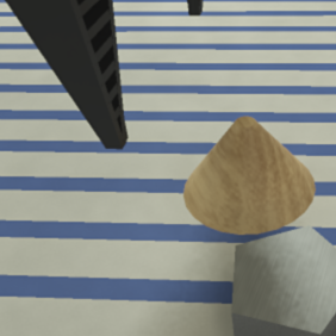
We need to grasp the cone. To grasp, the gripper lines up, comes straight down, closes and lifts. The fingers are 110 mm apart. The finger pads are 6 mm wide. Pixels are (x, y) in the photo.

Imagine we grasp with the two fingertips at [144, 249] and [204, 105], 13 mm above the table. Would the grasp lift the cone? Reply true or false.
false
